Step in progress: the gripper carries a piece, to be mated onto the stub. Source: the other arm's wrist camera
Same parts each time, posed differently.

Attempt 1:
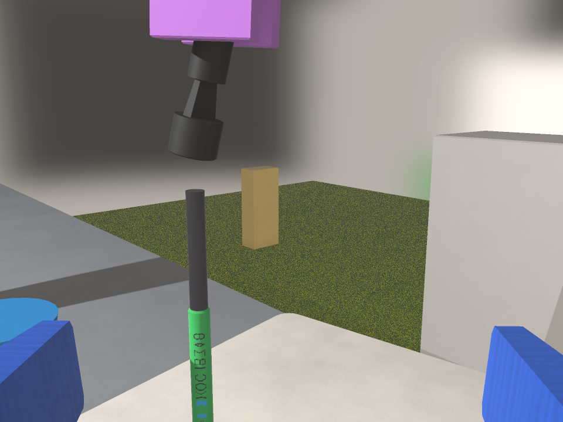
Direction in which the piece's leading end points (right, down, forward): [-0.23, 0.94, 0.26]
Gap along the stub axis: 10 mm

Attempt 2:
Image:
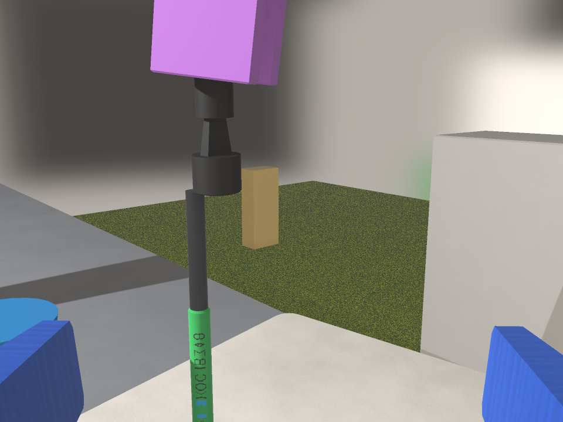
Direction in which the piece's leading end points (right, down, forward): [0.00, 0.97, 0.25]
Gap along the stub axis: 0 mm

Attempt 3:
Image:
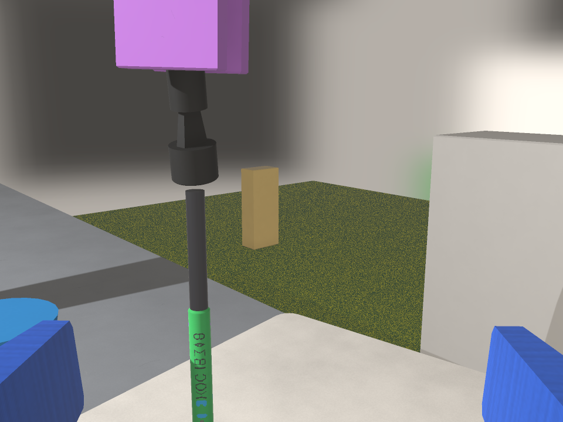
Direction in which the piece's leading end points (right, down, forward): [0.02, 0.92, 0.40]
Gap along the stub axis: 3 mm

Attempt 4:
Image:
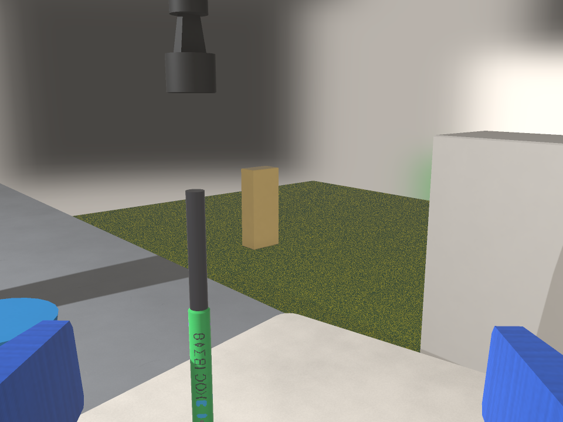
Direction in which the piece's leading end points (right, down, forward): [0.00, 0.98, 0.22]
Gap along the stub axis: 25 mm

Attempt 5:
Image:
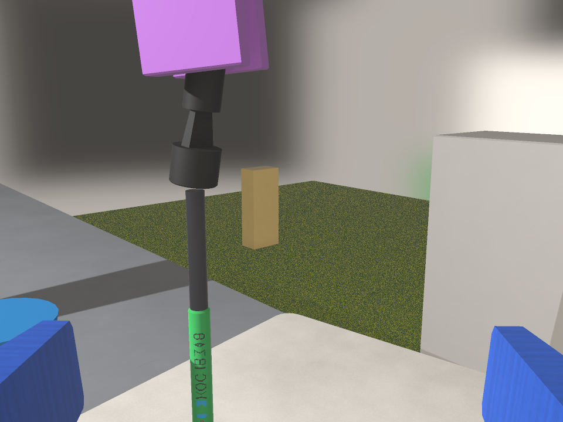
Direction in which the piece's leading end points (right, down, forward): [-0.15, 0.96, 0.25]
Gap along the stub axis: 2 mm

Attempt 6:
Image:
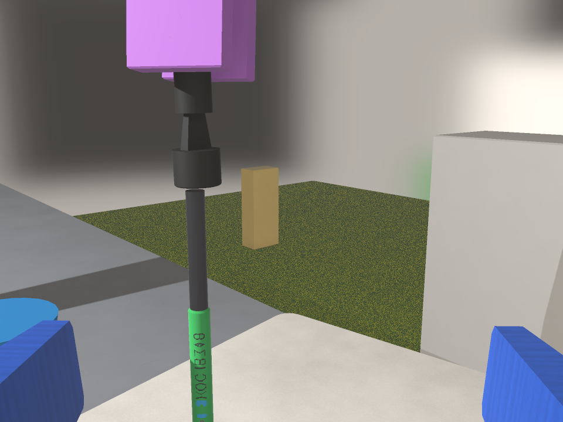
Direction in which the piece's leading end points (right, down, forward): [0.02, 0.98, 0.22]
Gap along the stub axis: 1 mm

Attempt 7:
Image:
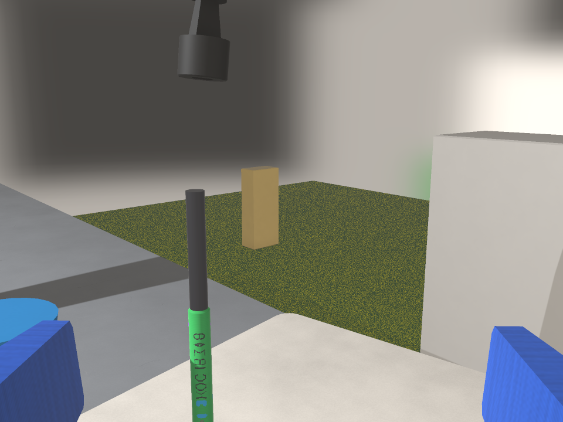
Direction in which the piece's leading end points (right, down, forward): [-0.09, 0.98, 0.15]
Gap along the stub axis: 29 mm

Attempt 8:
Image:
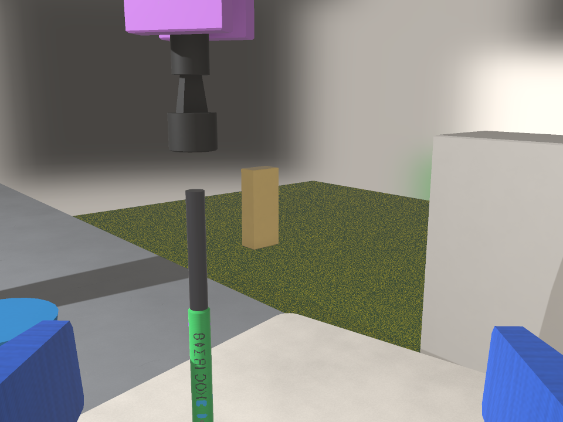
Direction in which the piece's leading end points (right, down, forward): [0.00, 0.98, 0.22]
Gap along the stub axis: 11 mm
